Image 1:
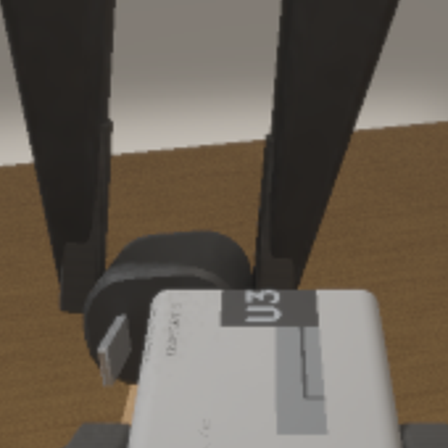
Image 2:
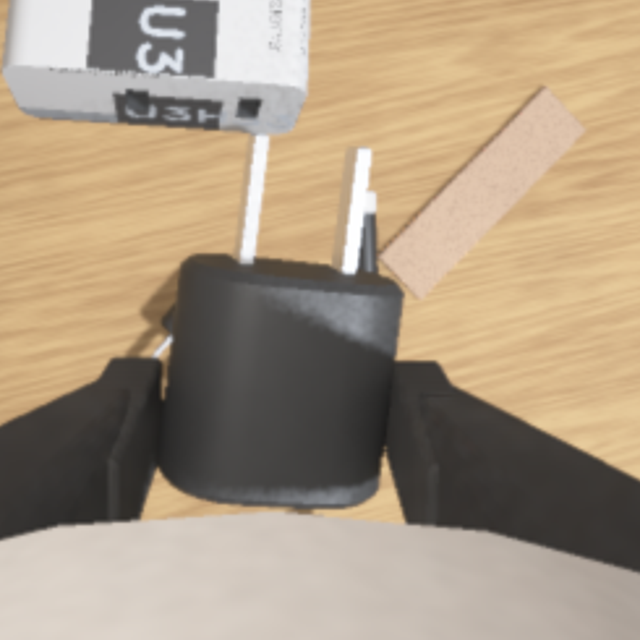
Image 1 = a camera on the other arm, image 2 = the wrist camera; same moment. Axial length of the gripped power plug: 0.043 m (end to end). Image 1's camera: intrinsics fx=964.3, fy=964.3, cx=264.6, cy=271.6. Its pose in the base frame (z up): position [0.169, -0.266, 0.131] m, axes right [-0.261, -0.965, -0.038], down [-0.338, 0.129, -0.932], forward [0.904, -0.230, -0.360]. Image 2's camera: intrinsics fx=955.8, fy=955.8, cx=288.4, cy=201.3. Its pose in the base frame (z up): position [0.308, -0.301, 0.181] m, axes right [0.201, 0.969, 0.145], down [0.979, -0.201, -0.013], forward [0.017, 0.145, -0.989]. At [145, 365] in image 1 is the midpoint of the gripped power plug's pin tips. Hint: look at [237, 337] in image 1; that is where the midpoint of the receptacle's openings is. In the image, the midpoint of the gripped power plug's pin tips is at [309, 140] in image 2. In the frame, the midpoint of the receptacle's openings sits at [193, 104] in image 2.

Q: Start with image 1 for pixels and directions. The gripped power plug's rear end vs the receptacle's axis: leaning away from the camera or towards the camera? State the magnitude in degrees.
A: 16° away
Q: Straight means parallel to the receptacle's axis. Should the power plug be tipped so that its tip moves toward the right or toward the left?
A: Its tip should move toward the right.
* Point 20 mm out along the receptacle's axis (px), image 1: [240, 265]
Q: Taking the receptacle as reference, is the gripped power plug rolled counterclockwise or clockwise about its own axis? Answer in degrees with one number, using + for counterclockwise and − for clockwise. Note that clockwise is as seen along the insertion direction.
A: -6
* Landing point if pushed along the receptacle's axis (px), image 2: [309, 129]
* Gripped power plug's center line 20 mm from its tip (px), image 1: [165, 321]
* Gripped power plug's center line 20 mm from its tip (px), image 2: [288, 300]
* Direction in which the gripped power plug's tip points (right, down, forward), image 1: [-0.06, 0.29, -0.95]
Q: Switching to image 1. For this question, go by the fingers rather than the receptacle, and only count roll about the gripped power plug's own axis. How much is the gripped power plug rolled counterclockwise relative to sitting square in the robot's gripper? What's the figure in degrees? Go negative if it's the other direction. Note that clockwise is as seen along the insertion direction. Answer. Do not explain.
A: -11
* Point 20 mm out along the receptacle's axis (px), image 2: [183, 276]
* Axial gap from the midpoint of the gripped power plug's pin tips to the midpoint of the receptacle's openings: 1 mm
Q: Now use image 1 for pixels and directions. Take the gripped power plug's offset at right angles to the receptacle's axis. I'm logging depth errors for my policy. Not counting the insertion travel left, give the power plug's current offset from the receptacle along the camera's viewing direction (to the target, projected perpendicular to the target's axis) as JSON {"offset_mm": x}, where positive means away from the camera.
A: {"offset_mm": 8}
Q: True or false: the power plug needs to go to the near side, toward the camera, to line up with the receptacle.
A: True
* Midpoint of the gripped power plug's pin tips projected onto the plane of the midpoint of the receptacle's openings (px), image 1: [144, 371]
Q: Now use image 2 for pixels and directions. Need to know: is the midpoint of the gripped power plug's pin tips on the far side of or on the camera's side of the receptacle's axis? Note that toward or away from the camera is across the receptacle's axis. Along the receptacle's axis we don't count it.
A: Far side
